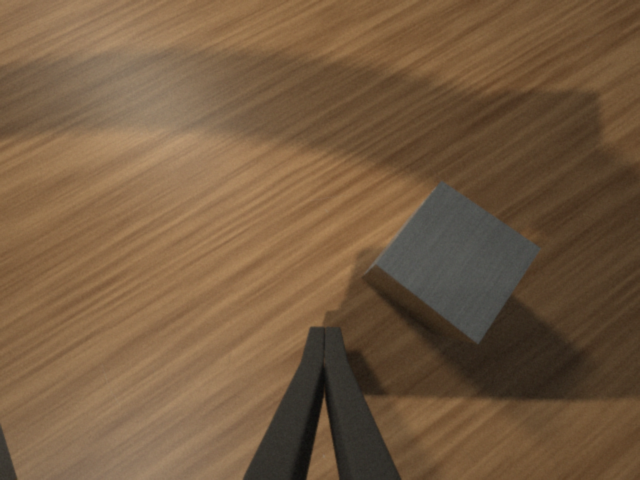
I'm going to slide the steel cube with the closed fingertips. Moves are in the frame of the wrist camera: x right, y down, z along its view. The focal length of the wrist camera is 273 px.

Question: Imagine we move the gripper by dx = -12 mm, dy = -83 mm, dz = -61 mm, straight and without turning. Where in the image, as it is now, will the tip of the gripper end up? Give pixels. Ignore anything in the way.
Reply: [286, 124]

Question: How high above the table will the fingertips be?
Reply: 87 mm

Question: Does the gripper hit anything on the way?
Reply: No.
